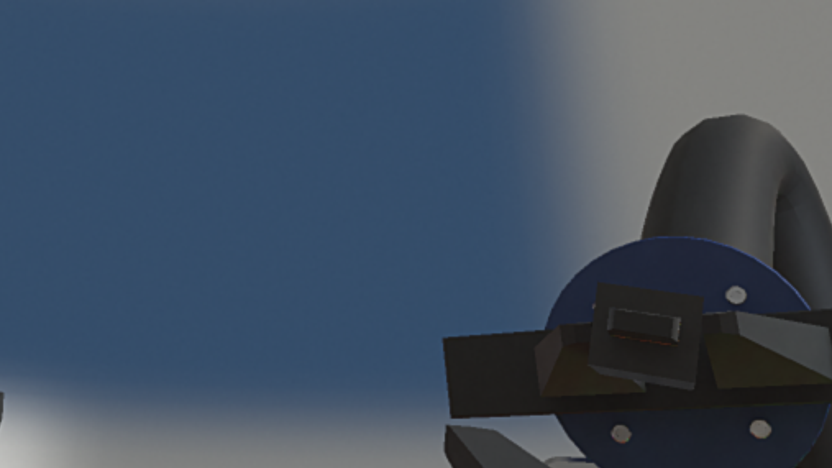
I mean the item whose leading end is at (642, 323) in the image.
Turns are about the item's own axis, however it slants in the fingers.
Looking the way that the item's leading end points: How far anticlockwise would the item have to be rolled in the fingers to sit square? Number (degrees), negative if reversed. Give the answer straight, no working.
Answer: -13.9
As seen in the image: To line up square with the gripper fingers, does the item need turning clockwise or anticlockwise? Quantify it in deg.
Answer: 13.9° anticlockwise
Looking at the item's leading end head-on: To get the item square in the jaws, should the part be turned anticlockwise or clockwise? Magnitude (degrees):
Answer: 13.9° anticlockwise
